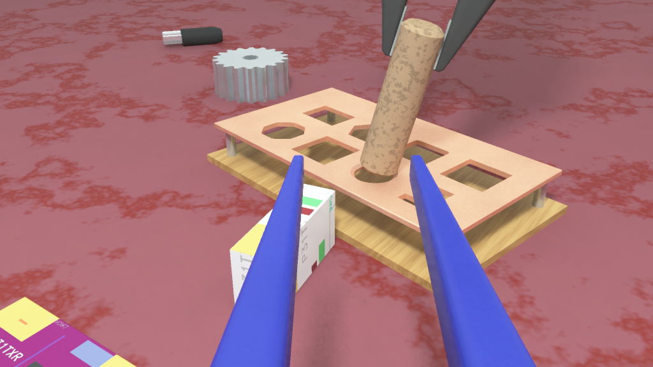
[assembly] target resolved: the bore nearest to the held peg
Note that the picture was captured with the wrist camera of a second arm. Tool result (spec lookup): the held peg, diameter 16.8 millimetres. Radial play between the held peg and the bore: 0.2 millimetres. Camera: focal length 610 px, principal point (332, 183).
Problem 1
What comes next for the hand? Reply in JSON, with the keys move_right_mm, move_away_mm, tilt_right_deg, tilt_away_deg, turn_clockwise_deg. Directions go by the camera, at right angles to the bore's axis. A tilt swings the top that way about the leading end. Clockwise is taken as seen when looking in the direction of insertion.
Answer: {"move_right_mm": -1.5, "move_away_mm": -0.5, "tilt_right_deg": -14, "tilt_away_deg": 2, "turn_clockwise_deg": 0}
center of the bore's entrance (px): (374, 172)
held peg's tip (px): (377, 167)
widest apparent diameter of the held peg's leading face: 32 px
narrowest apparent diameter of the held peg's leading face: 15 px
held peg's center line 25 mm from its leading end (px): (394, 115)
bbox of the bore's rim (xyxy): [354, 163, 394, 181]
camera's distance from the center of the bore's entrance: 26.1 cm
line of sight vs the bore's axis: 63.3°
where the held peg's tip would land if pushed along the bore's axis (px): (377, 171)
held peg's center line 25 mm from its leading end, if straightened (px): (380, 112)
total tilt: 14.0°
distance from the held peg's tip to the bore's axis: 2 mm
